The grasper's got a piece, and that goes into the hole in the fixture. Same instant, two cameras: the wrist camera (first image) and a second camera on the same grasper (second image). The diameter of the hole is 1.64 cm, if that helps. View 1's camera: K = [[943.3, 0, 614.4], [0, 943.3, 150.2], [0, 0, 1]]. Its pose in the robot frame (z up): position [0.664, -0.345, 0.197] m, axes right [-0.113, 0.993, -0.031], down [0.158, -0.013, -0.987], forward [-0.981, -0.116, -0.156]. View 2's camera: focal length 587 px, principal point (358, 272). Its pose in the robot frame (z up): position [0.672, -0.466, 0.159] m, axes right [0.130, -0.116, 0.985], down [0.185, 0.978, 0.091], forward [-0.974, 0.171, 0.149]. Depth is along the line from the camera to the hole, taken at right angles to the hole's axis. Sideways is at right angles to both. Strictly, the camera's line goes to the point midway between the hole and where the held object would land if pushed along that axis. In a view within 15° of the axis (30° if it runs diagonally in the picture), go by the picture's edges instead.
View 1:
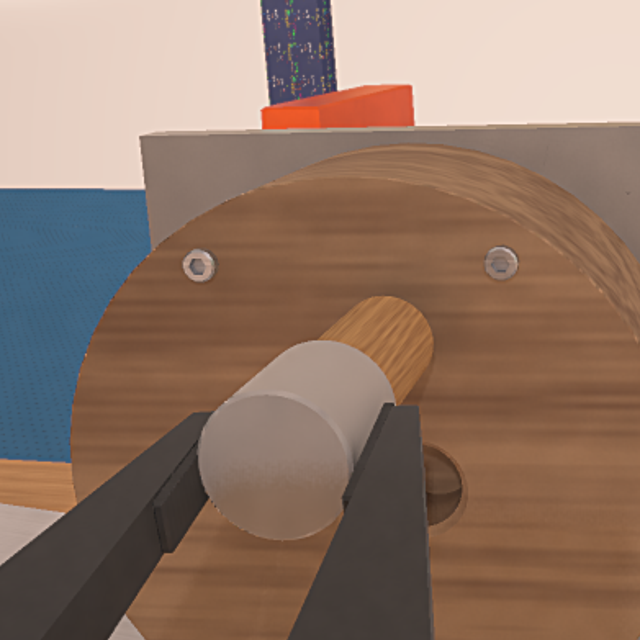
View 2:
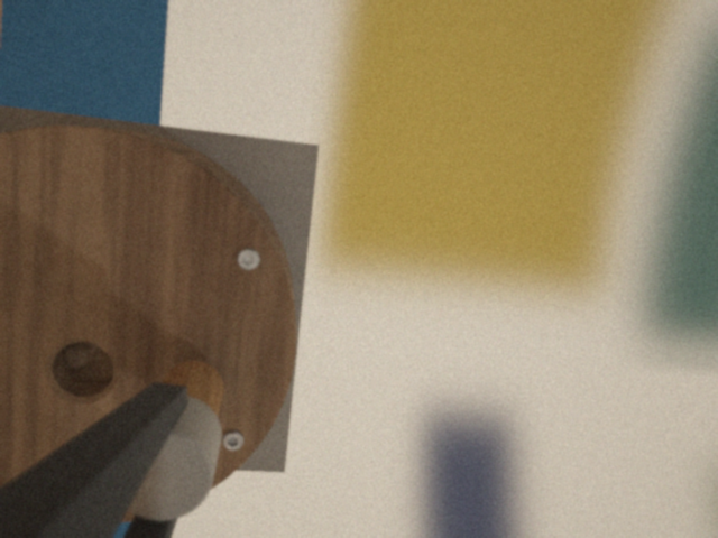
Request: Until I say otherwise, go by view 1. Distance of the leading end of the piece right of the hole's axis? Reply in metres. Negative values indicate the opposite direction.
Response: -0.0016
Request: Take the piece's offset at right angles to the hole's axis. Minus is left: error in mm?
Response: -1.6 mm
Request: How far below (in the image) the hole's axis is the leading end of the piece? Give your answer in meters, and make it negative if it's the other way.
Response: -0.0314
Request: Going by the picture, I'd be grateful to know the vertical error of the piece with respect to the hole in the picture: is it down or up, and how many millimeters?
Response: Up, 31.4 mm
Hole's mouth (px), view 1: (416, 489)
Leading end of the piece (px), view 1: (386, 341)
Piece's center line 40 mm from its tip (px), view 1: (285, 454)
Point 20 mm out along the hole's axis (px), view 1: (380, 552)
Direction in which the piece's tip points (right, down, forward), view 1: [0.08, -0.16, 0.98]
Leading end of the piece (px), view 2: (193, 388)
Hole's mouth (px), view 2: (81, 371)
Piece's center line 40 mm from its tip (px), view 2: (164, 468)
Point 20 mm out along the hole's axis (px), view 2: (54, 402)
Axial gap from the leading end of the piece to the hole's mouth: 0.0084 m
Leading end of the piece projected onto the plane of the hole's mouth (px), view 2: (197, 376)
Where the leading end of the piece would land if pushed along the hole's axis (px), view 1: (401, 325)
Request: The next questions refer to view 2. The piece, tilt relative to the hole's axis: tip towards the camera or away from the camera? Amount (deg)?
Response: 0 degrees
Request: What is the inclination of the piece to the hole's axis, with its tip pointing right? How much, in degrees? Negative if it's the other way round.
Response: 0
